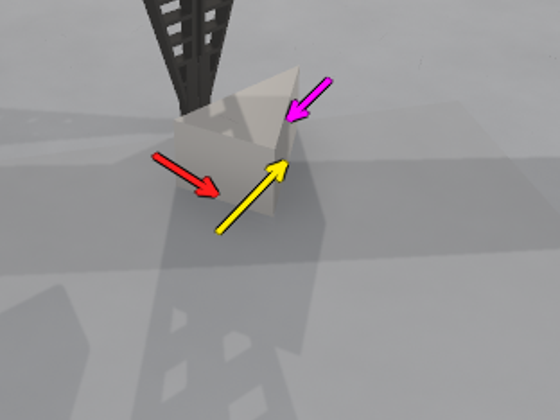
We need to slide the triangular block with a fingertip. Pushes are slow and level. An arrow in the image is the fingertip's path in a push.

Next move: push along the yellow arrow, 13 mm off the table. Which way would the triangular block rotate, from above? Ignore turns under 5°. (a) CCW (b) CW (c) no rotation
a
